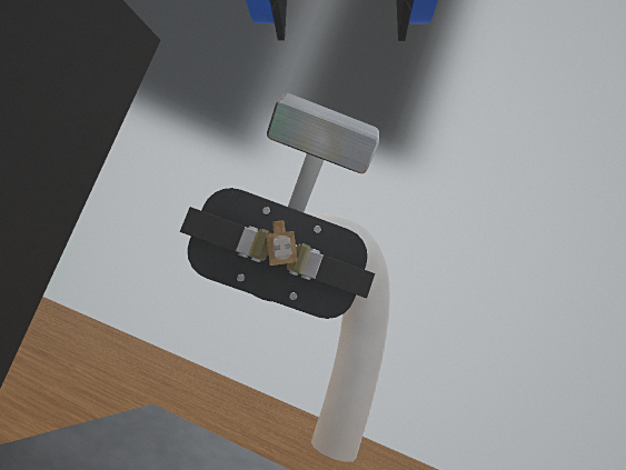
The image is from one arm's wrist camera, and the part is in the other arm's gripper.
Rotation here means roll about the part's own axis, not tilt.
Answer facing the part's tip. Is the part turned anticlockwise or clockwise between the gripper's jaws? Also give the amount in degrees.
anticlockwise, 27°

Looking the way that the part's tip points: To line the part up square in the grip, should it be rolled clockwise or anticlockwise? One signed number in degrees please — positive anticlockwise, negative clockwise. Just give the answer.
27

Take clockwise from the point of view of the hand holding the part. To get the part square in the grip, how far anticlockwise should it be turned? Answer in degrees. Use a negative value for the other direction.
27

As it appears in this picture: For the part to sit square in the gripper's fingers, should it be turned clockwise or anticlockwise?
clockwise
